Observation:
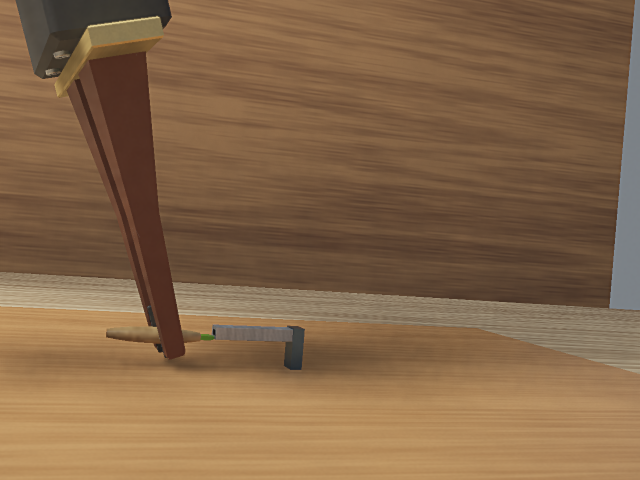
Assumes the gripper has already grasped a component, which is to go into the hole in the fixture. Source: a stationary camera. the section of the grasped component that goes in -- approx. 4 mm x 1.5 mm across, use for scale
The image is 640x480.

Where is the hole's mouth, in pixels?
[214, 332]
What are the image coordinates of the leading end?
[213, 337]
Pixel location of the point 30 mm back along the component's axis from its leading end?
[129, 333]
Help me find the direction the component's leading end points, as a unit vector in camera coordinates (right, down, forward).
[0.95, 0.08, 0.29]
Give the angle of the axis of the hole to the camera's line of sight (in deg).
76.6 deg
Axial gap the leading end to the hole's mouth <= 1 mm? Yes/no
Yes
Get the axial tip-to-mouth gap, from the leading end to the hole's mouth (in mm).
0 mm
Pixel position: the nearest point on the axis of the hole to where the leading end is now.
[213, 332]
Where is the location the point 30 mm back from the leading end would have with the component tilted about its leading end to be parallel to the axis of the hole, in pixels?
[129, 335]
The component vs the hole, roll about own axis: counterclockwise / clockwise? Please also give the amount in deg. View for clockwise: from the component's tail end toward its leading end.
Can't tell exactly from this view: probably between 30.0 deg clockwise and 13.0 deg counterclockwise. A closer look or another angle would help.
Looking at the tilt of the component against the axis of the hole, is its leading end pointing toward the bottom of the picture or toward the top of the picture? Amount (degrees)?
Down, 0.7 deg
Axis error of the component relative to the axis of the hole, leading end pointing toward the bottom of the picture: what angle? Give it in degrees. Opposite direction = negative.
0.7
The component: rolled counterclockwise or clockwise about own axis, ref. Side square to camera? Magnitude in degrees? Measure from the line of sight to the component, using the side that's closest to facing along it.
Hard to tell from this view: probably between 34.0 deg clockwise and 8.0 deg counterclockwise. I'd look again from closer, or from another side.
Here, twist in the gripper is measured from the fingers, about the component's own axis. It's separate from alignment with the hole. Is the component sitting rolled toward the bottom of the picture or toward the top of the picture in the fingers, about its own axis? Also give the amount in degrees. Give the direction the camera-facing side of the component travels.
Can't tell exactly from this view: probably between 10.0 deg up and 33.0 deg down. I'd look again from closer, or from another side.
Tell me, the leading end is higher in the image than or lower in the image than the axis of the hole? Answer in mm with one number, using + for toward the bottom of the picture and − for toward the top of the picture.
2
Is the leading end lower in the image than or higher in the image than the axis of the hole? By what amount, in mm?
Lower, 2 mm
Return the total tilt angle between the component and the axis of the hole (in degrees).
4.0 deg
